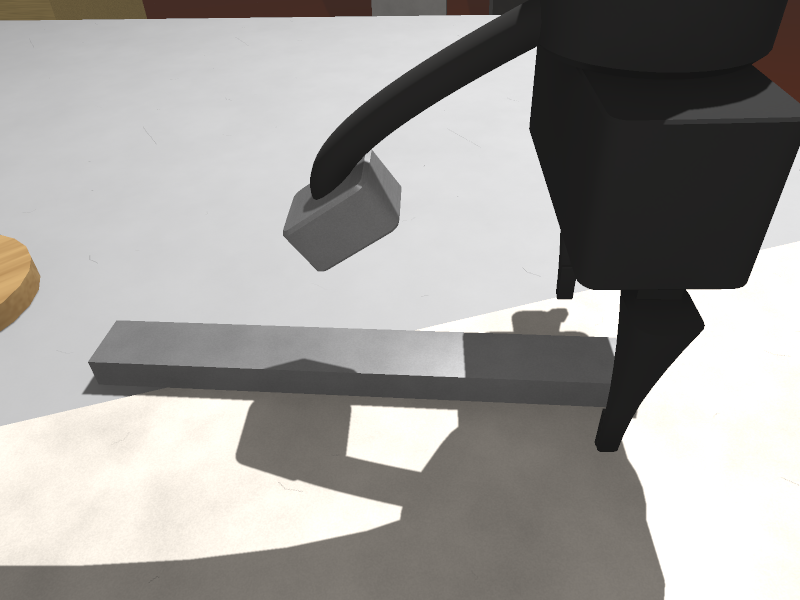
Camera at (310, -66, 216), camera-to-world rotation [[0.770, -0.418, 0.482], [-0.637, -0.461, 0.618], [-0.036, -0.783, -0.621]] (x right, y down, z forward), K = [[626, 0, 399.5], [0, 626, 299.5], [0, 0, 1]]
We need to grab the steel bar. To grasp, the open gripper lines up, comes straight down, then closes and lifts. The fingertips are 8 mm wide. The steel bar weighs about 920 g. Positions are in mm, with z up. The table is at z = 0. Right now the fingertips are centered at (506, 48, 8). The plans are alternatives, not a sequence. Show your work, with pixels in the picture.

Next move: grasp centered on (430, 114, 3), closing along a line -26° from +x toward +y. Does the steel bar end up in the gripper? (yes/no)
Open fingertips: (271, 390) and (462, 351)
Their height above the table: 3 mm
Way in: a finger hits the steel bar at (265, 370).
Answer: no

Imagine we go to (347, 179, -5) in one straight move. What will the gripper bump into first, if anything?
Path of the gripper's tip: (582, 362) to (154, 392)
Height above the table: 8 mm to -5 mm
After 126 mm, a finger hits the table at (323, 315).
Answer: The table
